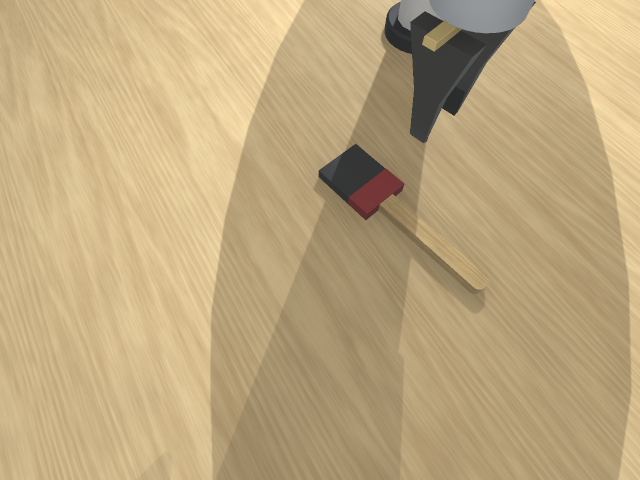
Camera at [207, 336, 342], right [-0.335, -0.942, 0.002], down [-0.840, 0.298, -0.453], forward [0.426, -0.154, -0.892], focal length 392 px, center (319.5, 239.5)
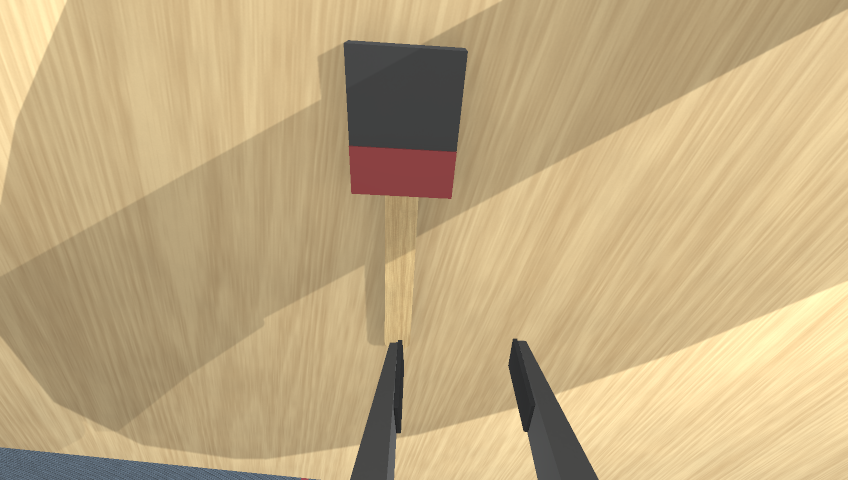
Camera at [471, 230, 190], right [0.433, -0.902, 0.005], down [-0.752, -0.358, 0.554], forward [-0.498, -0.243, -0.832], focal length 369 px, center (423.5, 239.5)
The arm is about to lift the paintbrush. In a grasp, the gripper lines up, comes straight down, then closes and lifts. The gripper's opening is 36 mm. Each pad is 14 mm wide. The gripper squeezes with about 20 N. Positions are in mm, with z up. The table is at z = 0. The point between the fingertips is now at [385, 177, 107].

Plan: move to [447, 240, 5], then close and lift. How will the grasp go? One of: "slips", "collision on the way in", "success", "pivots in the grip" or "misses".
collision on the way in

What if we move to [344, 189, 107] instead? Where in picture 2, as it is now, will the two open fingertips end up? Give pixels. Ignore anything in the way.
[330, 407] and [423, 406]

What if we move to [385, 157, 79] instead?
[449, 312] and [537, 310]

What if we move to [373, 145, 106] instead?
[466, 392] and [561, 390]

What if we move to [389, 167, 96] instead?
[434, 329] and [532, 327]

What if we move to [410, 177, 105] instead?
[435, 300] and [551, 298]

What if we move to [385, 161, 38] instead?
[437, 251] and [508, 250]

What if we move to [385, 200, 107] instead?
[336, 332] and [448, 331]
